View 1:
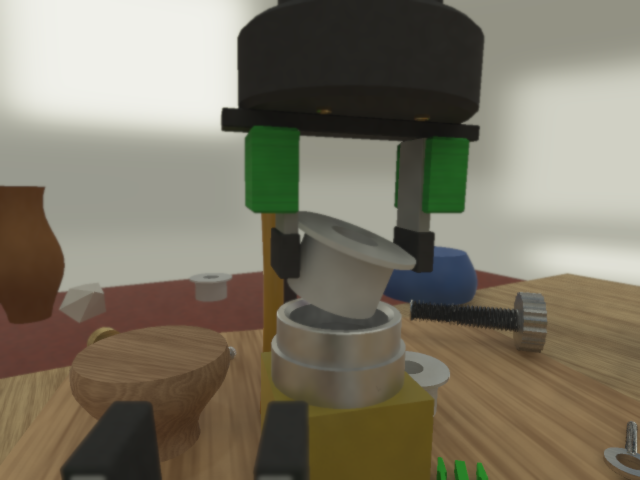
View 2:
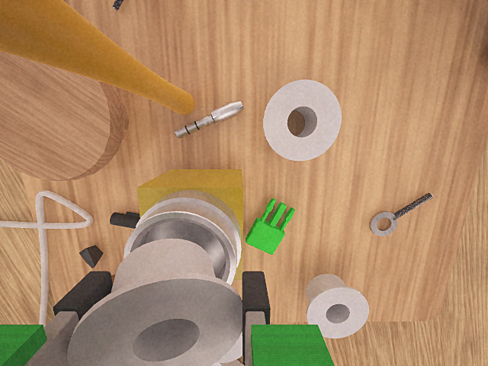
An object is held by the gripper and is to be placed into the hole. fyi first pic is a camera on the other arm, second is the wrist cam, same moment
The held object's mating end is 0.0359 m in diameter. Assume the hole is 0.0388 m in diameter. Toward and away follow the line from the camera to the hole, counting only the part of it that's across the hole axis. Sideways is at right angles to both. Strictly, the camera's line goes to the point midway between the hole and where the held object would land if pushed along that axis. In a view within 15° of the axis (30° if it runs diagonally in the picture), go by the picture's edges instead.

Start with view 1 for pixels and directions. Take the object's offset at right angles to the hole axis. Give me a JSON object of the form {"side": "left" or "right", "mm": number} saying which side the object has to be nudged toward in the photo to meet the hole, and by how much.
{"side": "right", "mm": 3}

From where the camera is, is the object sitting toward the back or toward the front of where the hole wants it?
front

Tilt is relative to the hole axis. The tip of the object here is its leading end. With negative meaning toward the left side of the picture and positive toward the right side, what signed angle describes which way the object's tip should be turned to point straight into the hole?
+20°

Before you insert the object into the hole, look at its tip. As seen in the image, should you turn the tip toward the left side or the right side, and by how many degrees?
The right side, 20 degrees

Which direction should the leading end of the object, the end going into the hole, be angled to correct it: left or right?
right

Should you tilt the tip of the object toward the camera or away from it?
toward
